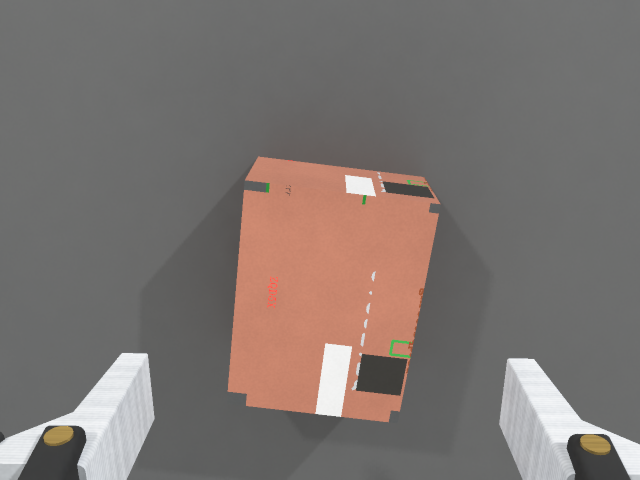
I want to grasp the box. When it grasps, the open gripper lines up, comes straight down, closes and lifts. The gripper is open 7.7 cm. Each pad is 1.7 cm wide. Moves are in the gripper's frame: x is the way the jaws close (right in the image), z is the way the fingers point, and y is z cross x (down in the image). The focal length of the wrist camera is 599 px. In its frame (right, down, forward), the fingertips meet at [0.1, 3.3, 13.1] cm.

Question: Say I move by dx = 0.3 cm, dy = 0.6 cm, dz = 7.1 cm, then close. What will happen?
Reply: It's held firmly, and lifts cleanly.

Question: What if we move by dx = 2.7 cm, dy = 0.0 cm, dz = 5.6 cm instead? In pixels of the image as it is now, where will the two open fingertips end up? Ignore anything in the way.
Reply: [290, 284] and [542, 287]
